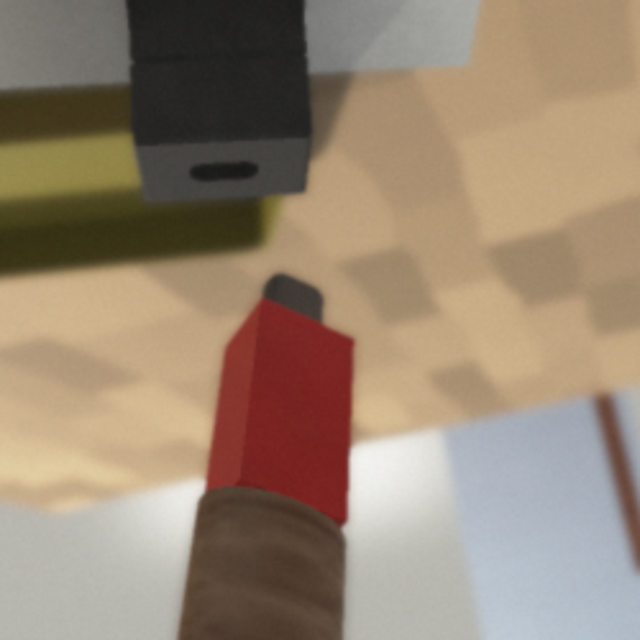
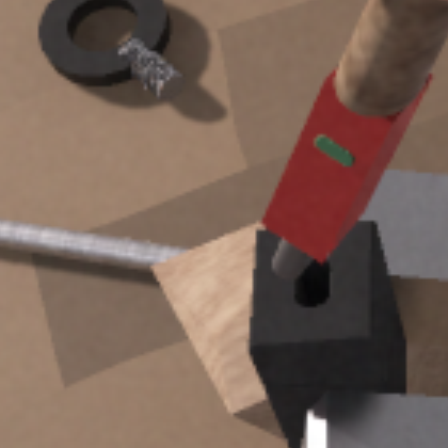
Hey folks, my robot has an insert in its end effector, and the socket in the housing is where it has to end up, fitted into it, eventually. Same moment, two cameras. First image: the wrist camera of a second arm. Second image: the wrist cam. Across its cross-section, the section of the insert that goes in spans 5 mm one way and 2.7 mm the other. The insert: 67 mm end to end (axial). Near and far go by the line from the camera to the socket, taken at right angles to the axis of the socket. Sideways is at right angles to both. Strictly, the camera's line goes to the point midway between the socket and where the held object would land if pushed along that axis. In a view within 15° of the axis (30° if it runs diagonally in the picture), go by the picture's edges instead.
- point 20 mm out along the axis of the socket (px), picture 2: [269, 150]
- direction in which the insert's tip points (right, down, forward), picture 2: [-0.43, 0.62, 0.66]
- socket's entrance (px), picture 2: [312, 281]
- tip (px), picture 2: [292, 262]
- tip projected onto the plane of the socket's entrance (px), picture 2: [313, 325]
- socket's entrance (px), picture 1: [224, 171]
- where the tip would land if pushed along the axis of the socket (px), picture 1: [285, 167]
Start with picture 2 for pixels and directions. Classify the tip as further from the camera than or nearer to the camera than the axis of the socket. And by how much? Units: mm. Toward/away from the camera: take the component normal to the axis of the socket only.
nearer, 4.8 mm
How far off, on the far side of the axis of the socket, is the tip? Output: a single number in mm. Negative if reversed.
-4.8
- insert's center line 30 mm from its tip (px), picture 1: [263, 623]
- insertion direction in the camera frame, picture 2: [0.04, 0.55, 0.84]
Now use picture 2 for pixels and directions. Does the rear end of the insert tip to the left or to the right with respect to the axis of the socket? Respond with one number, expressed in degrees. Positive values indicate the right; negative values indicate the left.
+29
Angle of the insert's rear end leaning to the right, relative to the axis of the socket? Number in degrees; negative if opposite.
+29
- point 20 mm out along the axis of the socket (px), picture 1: [236, 411]
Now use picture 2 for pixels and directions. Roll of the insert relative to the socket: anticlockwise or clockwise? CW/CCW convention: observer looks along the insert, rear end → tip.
clockwise
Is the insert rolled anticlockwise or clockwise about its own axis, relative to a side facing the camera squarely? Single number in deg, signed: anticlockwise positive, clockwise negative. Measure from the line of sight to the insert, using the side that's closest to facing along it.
-10
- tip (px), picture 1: [293, 289]
